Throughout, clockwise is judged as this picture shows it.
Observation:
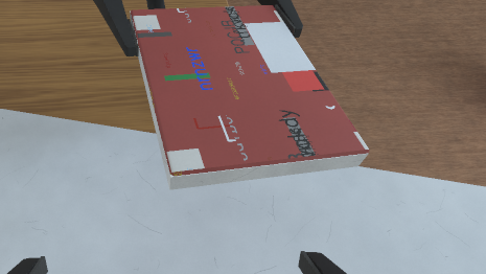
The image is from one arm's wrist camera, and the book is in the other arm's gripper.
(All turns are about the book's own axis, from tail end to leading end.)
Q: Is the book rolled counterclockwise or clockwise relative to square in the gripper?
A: Clockwise
